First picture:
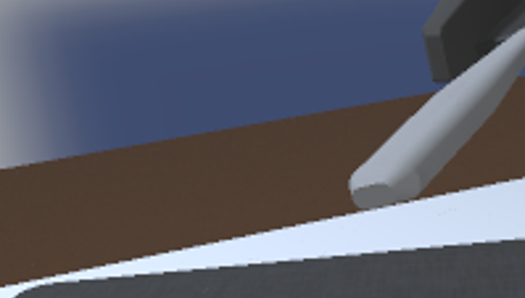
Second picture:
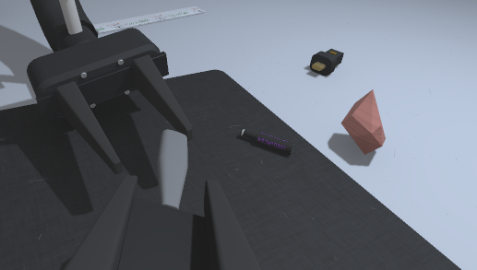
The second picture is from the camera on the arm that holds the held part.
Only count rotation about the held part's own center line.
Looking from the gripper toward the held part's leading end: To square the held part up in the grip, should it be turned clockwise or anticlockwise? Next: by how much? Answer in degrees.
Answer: 15 degrees anticlockwise

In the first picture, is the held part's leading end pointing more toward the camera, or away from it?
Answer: Toward
